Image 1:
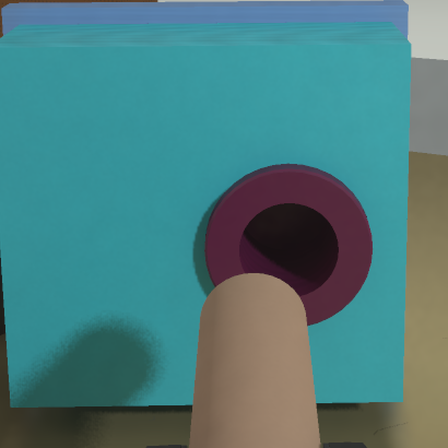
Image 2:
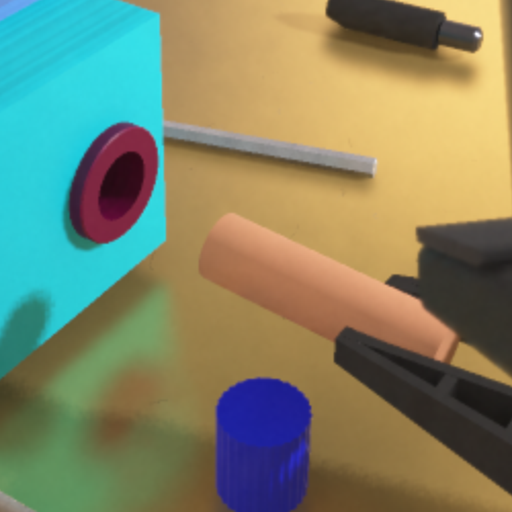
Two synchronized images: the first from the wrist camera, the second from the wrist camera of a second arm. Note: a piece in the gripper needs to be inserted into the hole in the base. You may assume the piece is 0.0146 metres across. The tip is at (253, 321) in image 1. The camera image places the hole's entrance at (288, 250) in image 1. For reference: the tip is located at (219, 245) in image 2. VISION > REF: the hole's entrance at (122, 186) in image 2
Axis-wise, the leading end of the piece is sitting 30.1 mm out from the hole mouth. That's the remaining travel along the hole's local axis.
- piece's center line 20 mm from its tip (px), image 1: (254, 397)
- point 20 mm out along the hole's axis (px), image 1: (293, 296)
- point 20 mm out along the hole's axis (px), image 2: (195, 216)
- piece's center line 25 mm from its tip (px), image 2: (323, 295)
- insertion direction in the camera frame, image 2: [-0.84, -0.31, 0.44]
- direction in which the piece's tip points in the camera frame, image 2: [-0.84, -0.36, 0.41]
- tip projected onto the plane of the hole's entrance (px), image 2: (104, 197)
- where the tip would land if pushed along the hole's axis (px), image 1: (252, 248)

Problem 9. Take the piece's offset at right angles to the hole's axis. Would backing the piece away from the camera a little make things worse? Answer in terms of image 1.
No

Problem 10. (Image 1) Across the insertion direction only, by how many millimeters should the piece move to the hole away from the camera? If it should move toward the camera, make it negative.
+1 mm

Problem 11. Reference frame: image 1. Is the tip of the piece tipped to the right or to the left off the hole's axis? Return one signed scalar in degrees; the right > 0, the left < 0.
0.0

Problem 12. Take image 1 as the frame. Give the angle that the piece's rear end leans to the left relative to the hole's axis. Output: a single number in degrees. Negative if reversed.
0.0

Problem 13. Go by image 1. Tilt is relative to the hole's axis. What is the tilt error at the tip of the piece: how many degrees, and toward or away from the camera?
3.8° toward the camera

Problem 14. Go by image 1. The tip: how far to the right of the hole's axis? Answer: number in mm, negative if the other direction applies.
-6

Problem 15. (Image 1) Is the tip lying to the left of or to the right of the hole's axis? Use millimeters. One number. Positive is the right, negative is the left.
-6

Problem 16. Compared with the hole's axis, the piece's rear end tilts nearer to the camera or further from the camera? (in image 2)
further

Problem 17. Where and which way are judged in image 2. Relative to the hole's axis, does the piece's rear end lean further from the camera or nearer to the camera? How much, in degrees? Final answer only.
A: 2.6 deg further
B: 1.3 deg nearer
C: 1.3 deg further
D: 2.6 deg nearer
A
